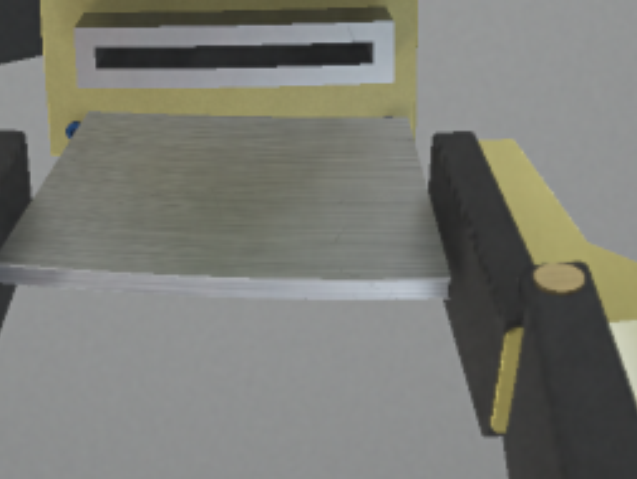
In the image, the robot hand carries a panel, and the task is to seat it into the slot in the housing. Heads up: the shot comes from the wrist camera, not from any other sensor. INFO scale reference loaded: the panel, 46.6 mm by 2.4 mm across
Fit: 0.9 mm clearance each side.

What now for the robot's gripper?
Tilt the panel's back end 3° right, pivoting on its leading end. Move the panel 2.5 mm left and 1.6 mm to the near side. Then guide it straight in.
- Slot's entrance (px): (234, 56)
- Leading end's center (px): (247, 123)
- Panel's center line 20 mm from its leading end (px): (237, 176)
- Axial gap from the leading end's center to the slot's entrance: 29.0 mm
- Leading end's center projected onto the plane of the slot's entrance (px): (248, 66)
